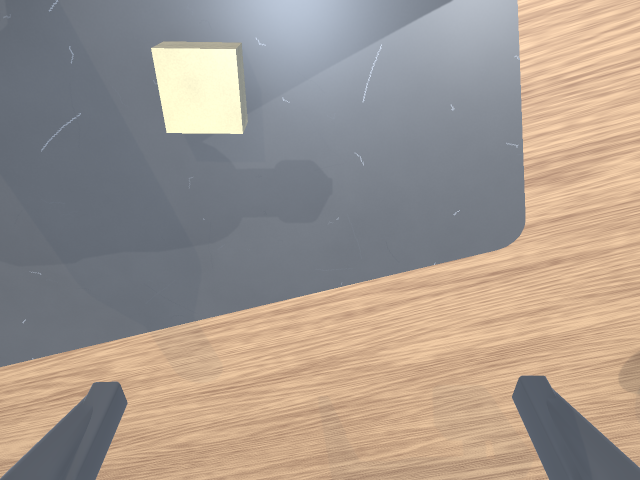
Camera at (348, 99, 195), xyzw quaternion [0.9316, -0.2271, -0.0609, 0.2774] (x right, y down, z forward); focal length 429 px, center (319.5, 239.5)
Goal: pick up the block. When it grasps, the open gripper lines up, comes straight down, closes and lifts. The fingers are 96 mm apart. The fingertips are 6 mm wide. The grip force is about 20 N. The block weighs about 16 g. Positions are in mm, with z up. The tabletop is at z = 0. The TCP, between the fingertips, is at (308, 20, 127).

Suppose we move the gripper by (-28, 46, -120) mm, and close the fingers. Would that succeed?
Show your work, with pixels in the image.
Open fingertips: (104, 125) and (320, 122)
Their height above the table: 7 mm
Way in: clear.
The fingers overlap it by 10 mm from their tips.
Width at the pads: 31 mm
Once gripped, the pads press on it head-on.
Weight: about 16 g
Center of mass: (203, 88), 16 mm horizontally from the middle of where it's gripped
The pads can hold that.
Answer: Yes

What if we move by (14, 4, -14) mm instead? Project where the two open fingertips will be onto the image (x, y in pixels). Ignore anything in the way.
(177, 323) and (544, 318)
